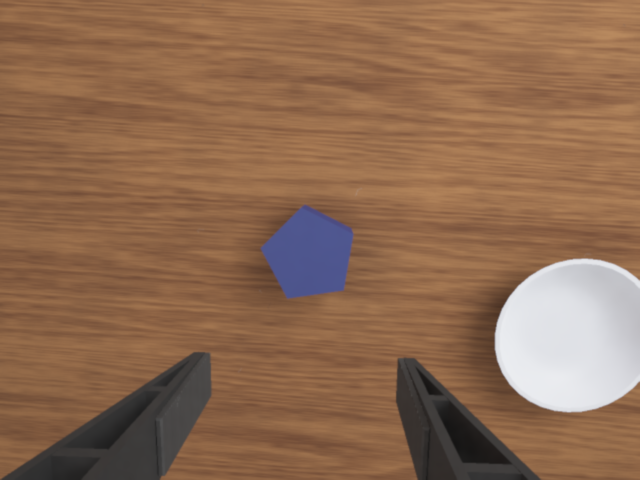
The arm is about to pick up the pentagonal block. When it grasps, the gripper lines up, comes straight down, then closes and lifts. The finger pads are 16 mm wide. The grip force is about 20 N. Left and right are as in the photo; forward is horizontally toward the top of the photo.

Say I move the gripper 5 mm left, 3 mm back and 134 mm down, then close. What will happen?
It's held firmly, and lifts cleanly.

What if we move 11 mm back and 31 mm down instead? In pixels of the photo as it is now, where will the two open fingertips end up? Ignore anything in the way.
(234, 362) and (385, 367)

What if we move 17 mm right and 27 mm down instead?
(270, 343) and (427, 348)
